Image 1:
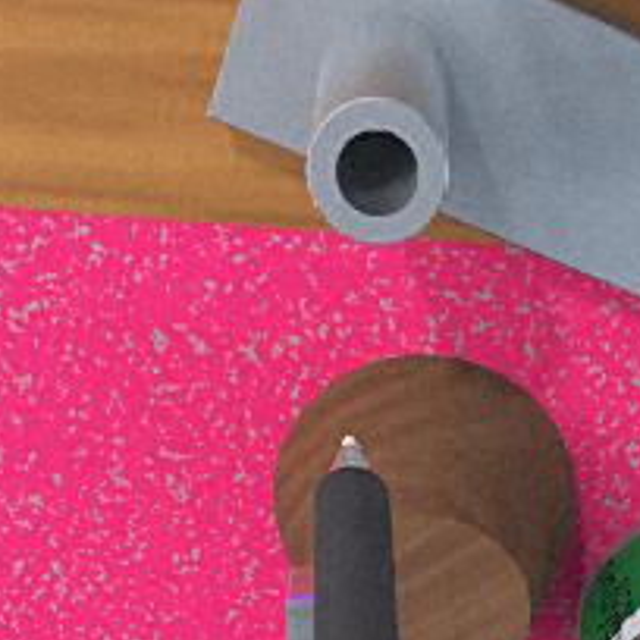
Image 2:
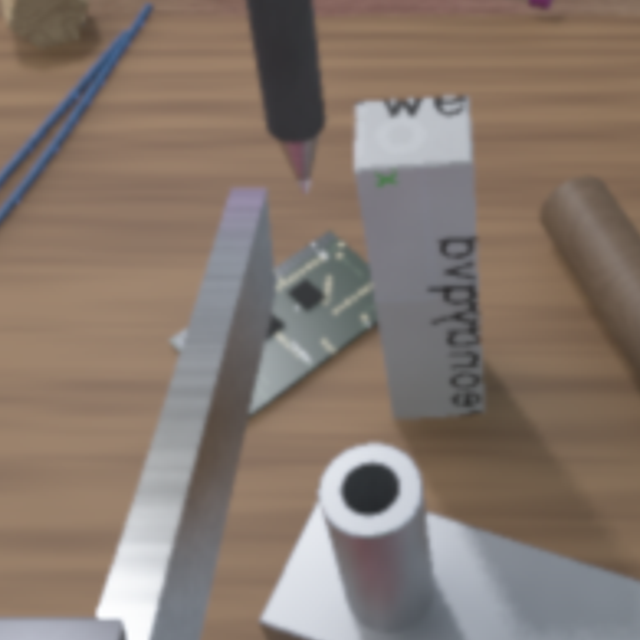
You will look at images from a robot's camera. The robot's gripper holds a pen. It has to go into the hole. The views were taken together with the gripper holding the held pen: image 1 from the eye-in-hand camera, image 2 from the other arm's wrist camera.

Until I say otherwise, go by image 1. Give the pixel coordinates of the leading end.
(349, 438)
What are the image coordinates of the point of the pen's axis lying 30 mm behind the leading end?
(354, 586)
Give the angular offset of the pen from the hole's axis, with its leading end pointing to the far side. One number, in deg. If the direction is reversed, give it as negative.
-1
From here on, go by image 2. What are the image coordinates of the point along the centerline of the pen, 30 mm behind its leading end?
(283, 26)
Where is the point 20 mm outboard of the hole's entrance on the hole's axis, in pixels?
(359, 434)
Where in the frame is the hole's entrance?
(370, 488)
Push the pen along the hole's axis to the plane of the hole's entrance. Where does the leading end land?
(365, 487)
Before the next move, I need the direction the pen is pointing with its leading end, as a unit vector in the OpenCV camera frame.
[-0.01, 0.62, 0.78]
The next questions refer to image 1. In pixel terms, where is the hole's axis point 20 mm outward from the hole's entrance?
(373, 224)
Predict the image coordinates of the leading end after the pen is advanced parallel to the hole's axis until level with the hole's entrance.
(370, 171)
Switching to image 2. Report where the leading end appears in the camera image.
(305, 191)
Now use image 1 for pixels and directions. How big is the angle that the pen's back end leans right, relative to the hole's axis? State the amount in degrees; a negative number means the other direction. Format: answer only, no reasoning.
+3
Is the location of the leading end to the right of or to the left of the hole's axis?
Left
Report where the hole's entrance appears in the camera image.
(377, 173)
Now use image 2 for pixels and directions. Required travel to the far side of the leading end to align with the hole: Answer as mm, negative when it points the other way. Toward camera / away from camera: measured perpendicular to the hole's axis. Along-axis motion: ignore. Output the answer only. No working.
-0.5
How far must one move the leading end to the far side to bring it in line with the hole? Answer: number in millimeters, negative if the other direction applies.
-0.5
